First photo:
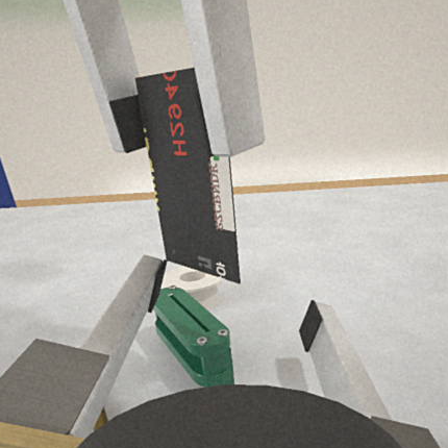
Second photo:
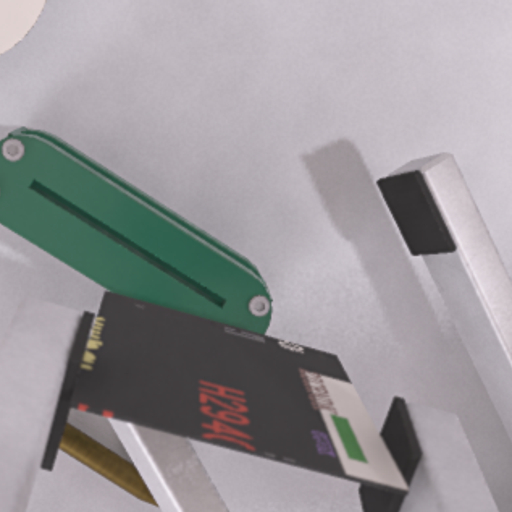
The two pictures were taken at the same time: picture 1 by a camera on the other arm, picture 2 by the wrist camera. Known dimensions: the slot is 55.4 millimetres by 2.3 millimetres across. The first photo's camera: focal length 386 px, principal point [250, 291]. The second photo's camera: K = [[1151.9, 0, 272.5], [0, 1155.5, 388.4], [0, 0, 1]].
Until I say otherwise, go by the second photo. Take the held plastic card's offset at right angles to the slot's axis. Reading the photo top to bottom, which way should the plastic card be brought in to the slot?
Toward the top

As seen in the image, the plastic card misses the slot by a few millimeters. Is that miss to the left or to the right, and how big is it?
To the right, 21 mm

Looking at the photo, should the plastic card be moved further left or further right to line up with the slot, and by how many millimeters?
Further left, 21 mm

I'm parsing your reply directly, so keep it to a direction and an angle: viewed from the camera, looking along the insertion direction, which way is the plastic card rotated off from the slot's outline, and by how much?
counterclockwise 17°

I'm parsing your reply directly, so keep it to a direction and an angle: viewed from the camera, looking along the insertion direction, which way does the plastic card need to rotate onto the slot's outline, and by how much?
clockwise 17°
